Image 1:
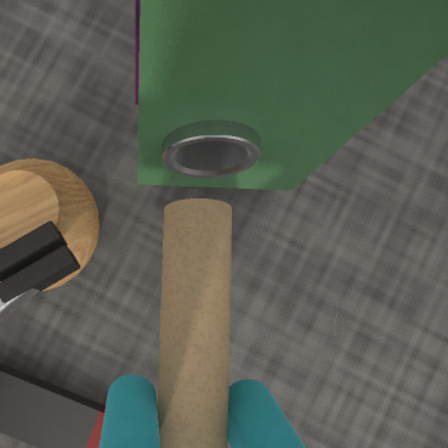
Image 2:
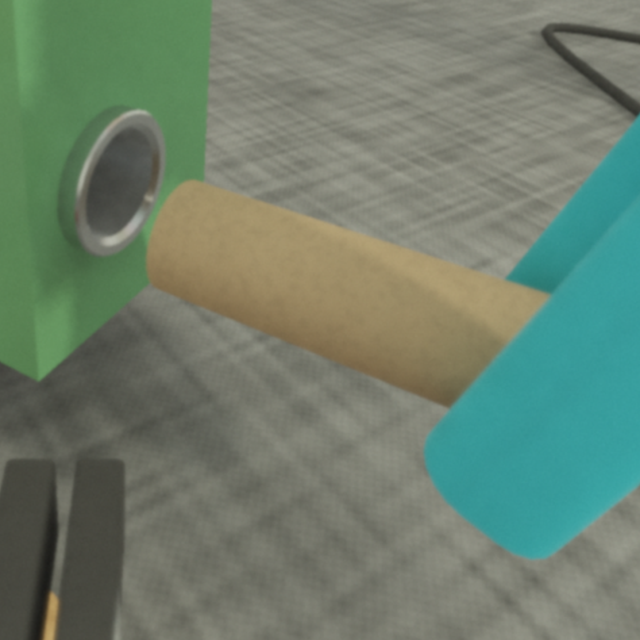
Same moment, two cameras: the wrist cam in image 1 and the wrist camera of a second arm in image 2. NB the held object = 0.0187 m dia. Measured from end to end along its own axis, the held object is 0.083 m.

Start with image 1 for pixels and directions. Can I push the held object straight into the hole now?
No. Move the held object 3.0 mm right and 3.8 mm towards the camera. Then slide it straight in.
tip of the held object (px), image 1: [197, 209]
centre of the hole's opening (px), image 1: [210, 160]
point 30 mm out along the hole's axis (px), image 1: [207, 270]
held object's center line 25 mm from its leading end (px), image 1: [195, 299]
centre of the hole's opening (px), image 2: [125, 184]
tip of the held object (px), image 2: [178, 234]
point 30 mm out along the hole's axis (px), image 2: [284, 239]
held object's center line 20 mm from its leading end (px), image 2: [290, 275]
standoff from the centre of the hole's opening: 12.4 mm
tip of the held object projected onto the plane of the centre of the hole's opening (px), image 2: [117, 212]
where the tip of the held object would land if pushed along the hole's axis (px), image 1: [198, 166]
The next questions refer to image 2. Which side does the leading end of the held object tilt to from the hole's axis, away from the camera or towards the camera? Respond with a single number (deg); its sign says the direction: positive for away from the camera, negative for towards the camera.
0.0
